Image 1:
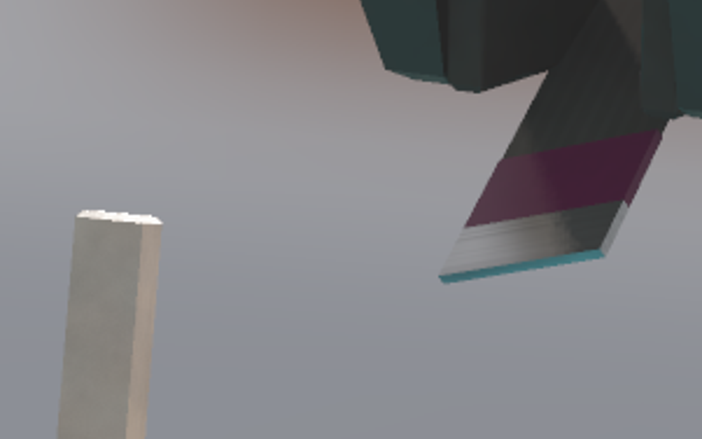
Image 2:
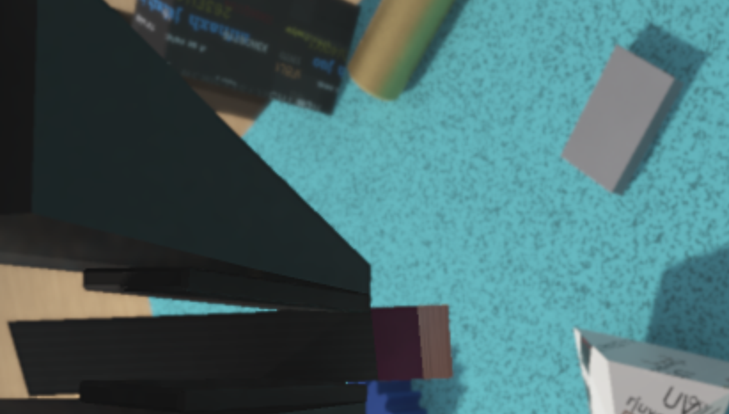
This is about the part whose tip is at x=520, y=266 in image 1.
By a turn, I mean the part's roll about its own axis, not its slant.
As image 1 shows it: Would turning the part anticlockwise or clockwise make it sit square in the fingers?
clockwise
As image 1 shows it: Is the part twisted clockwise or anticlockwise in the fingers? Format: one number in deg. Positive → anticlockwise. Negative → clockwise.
18
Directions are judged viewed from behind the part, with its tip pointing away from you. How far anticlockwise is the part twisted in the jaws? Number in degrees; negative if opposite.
-18
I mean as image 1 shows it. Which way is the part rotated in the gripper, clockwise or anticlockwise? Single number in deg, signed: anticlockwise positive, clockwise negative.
18
